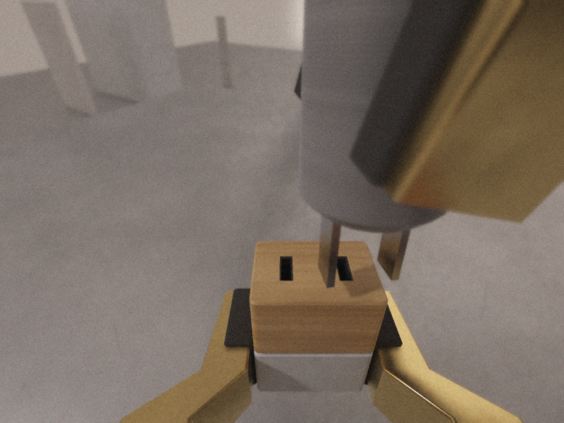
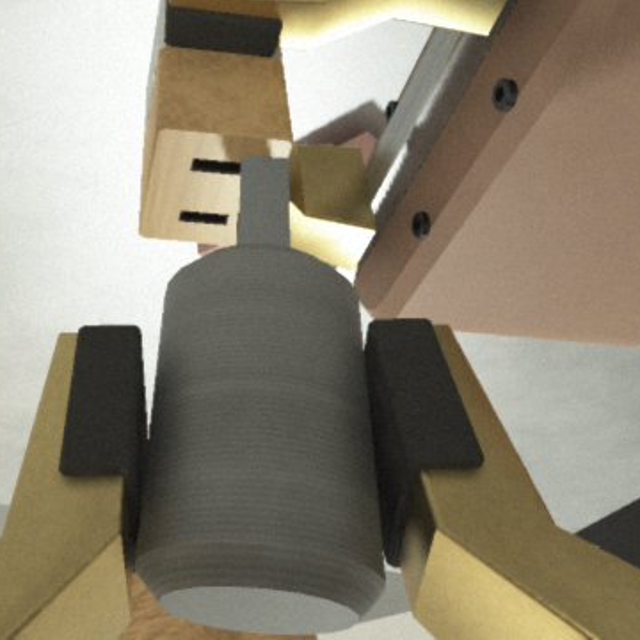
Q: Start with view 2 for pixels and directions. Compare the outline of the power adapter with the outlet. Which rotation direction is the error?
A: Counterclockwise
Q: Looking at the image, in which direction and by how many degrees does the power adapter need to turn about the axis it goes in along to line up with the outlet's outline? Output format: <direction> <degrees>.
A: clockwise 9
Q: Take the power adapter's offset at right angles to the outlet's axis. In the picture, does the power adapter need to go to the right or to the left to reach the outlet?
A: It needs to go to the left.
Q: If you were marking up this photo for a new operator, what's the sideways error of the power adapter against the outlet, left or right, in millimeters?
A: Right, 7.5 mm
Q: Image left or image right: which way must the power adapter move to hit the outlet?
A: Image left
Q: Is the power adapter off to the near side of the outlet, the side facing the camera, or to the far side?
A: near
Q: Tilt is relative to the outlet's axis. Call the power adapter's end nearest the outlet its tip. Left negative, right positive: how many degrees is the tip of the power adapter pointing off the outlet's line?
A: 4°
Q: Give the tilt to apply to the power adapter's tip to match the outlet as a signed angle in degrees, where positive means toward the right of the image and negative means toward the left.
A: -4°
